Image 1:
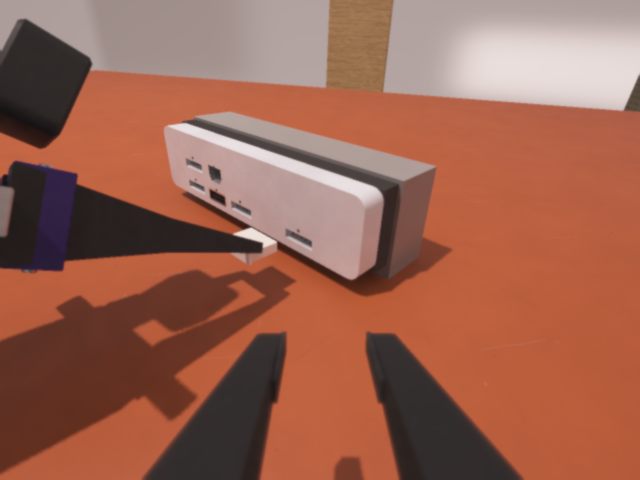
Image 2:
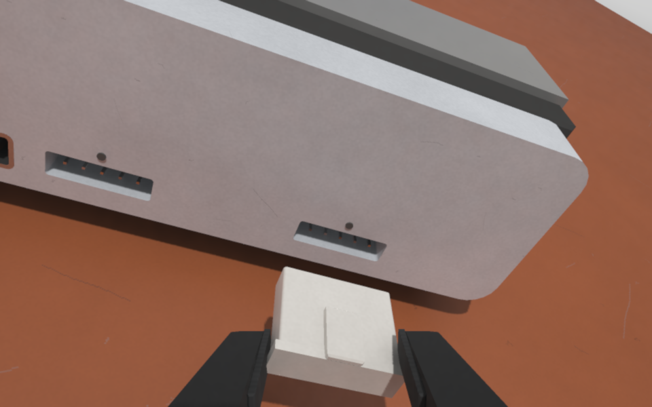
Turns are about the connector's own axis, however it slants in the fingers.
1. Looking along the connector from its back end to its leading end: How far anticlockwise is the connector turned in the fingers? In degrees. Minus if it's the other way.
-20.6
